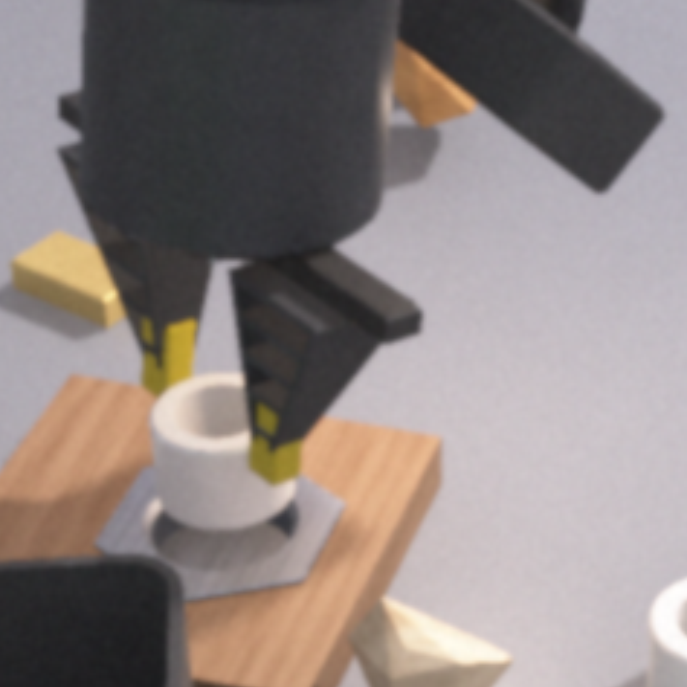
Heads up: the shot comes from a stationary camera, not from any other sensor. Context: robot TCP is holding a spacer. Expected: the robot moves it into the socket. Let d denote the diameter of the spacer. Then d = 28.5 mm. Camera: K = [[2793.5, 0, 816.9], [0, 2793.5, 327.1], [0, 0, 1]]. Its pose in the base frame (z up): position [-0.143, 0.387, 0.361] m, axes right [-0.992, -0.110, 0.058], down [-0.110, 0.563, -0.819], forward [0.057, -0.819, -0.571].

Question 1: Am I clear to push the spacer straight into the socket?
No. Move the spacer 1.6 mm left and 5.0 mm towards the camera. Then slide it straight in.
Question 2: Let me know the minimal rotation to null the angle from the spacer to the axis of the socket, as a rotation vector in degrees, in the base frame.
[0, 0, 0]
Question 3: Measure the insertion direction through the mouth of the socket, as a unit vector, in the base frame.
[0.00, 0.00, -1.00]
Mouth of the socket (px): (221, 521)
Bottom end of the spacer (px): (226, 487)
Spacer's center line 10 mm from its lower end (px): (222, 449)
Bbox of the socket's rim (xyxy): [150, 478, 292, 565]
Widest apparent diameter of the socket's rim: 142 px
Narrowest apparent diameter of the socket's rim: 87 px
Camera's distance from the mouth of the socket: 60.3 cm
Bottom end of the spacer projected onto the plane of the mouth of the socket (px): (227, 506)
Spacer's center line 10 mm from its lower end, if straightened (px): (223, 449)
